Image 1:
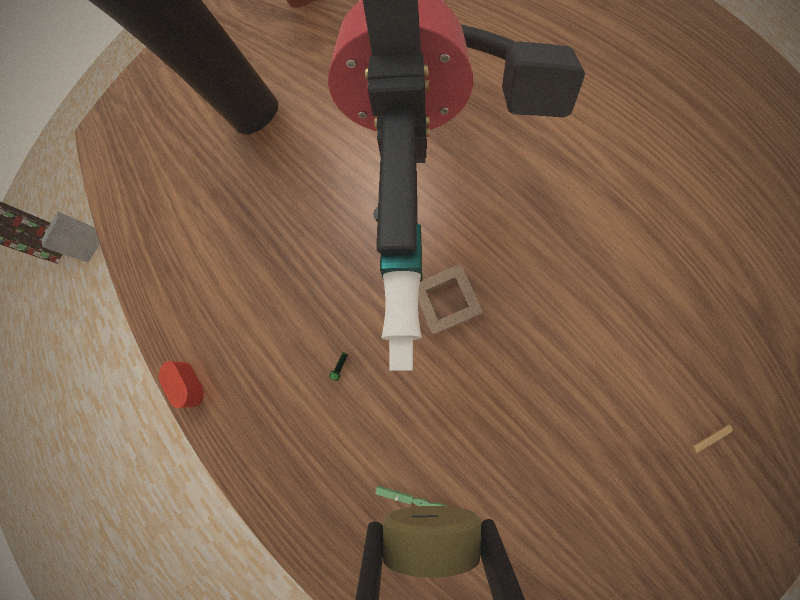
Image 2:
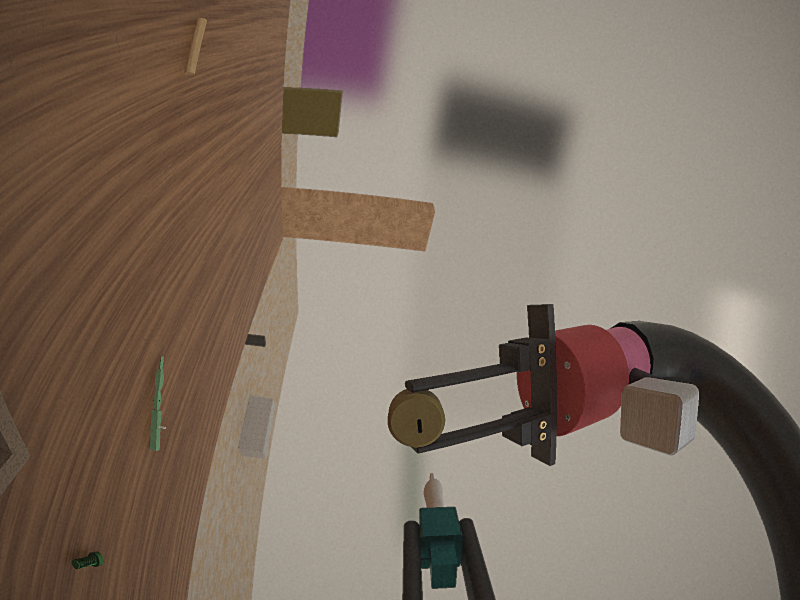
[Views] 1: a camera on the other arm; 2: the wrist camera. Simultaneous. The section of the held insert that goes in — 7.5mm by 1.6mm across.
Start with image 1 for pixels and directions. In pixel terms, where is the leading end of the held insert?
(401, 370)

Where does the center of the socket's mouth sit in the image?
(425, 516)

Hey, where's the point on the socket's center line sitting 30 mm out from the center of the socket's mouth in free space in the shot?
(425, 425)

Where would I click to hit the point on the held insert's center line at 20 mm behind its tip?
(401, 310)

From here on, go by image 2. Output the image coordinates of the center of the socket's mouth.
(419, 426)

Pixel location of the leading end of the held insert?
(431, 480)

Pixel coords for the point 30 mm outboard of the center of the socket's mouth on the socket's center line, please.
(422, 448)

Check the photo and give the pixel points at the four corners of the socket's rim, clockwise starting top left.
(417, 419), (420, 419), (421, 432), (418, 433)

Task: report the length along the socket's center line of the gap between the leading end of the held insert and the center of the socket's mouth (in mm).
47

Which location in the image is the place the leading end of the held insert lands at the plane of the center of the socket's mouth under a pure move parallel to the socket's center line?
(425, 439)

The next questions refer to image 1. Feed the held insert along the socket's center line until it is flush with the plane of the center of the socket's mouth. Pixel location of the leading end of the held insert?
(400, 518)

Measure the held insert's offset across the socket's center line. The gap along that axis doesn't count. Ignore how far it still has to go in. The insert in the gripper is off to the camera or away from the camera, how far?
To the camera, 3 mm.

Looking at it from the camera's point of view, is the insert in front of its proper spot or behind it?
front

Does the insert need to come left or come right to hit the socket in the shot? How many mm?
Right, 8 mm

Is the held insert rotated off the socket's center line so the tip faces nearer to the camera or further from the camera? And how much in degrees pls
0°
